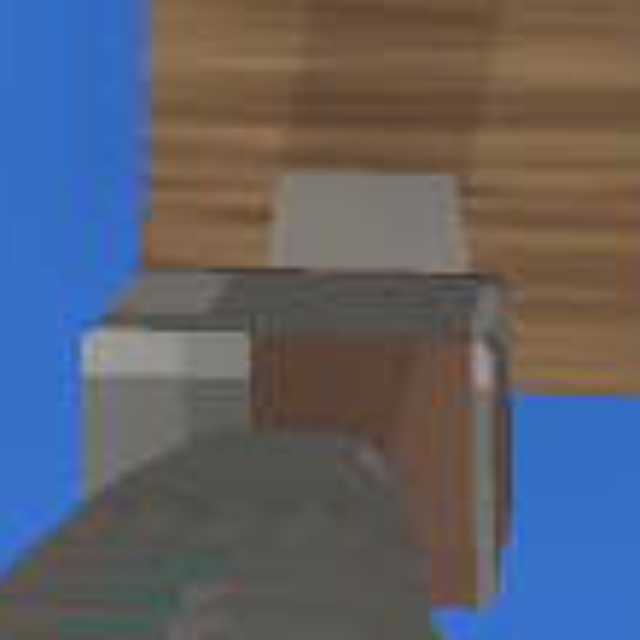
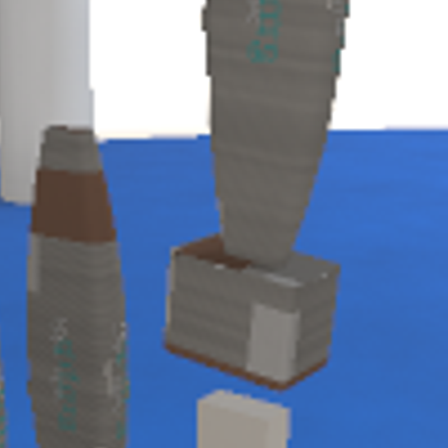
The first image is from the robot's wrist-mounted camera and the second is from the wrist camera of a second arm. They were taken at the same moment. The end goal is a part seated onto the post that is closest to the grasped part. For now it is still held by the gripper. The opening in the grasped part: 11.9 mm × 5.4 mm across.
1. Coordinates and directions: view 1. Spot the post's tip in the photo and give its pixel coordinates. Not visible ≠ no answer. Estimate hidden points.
[368, 413]

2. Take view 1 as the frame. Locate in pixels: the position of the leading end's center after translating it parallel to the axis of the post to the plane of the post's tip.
[321, 349]

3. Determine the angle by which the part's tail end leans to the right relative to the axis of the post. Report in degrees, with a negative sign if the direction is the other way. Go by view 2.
5

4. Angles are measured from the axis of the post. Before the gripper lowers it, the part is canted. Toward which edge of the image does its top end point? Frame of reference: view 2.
Right

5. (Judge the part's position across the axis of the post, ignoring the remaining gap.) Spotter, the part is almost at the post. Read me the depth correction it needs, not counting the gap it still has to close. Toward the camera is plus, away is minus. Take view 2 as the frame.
-4.0 mm

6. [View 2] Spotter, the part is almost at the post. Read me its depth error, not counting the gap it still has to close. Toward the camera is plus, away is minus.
+4.0 mm

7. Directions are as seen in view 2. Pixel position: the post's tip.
[242, 404]

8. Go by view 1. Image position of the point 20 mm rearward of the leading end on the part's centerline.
[267, 507]

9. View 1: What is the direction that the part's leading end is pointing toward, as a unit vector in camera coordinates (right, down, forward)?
[0.19, -0.04, 0.98]

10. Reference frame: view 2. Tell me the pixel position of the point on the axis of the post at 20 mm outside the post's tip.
[244, 261]

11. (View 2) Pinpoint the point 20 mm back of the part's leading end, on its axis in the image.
[259, 209]

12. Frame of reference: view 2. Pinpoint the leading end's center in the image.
[245, 358]

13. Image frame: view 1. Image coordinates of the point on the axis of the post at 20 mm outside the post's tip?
[369, 530]

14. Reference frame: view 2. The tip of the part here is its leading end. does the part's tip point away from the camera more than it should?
yes

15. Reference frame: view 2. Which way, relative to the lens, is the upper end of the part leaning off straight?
Toward the lens

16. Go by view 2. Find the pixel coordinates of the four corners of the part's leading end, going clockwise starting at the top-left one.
[160, 350], [213, 326], [330, 365], [281, 394]

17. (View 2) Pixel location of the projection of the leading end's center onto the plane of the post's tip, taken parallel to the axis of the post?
[244, 415]

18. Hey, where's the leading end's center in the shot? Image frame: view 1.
[319, 391]

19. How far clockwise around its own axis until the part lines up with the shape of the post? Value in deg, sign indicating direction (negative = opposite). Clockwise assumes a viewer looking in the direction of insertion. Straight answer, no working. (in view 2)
1

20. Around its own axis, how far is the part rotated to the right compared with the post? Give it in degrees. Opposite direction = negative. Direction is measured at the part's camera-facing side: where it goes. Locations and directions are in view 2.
1

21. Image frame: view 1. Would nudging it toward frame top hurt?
Yes

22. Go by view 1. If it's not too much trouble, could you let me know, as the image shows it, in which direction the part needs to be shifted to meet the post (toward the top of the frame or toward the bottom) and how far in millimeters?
Toward the bottom of the frame, 3.2 mm
